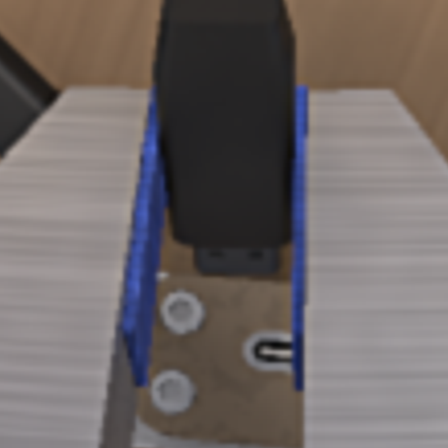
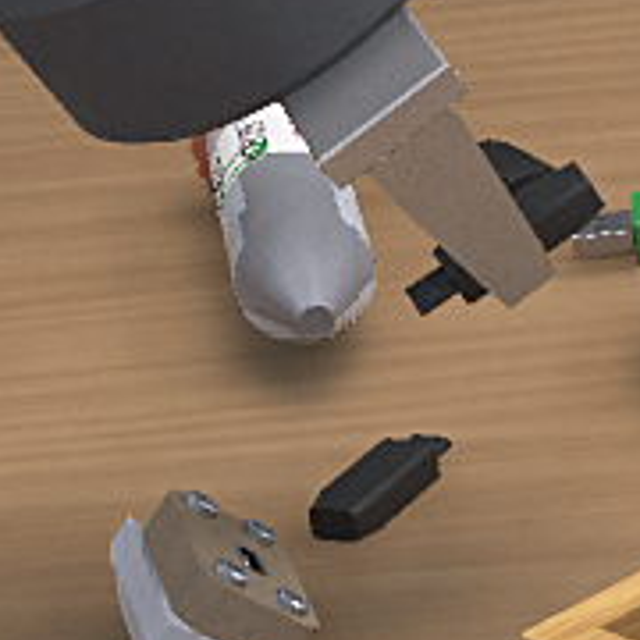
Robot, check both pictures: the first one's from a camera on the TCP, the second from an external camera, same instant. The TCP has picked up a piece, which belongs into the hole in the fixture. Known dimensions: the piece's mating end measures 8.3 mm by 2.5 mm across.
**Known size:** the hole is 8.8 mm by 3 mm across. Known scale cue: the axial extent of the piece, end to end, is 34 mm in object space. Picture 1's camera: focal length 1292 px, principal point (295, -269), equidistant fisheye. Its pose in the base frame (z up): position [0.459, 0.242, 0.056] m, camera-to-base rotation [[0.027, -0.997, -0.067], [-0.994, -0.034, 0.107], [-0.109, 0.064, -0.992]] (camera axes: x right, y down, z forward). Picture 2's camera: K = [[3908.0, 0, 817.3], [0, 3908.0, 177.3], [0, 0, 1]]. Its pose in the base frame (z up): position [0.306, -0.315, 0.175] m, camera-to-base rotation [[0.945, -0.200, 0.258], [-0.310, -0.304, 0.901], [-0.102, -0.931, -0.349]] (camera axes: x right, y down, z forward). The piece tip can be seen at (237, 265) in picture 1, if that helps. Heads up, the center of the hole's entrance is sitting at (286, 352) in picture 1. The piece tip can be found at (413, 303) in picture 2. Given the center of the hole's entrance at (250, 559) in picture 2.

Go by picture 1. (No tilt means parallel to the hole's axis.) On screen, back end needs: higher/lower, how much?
Lower, 25°
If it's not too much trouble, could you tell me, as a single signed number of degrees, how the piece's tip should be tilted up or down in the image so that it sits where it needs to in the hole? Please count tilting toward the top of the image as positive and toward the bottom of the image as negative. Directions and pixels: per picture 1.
+25°
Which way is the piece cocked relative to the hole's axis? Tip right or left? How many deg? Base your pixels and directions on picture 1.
3° left
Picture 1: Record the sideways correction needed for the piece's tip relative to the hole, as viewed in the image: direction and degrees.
Right, 3°
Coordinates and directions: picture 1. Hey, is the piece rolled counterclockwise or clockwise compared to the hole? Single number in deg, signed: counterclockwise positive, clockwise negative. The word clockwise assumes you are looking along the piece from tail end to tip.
+5
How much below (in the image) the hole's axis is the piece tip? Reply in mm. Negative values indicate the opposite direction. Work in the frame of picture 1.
-0.6
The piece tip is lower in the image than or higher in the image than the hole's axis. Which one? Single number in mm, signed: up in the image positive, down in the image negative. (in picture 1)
+0.6
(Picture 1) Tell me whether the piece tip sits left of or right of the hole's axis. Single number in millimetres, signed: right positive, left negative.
-1.1
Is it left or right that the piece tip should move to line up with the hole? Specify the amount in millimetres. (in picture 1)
1.1 mm right
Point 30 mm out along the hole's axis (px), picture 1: (266, 309)
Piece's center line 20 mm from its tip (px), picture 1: (228, 121)
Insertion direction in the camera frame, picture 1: [0.06, 0.60, 0.80]
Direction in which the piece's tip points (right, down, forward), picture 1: [0.01, 0.88, 0.47]
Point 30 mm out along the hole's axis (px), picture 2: (349, 403)
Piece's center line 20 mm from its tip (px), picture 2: (517, 232)
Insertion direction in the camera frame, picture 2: [-0.54, 0.84, 0.10]
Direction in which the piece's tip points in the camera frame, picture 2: [-0.82, 0.56, -0.08]
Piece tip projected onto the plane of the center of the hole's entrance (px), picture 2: (251, 558)
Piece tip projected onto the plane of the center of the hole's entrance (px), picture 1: (278, 348)
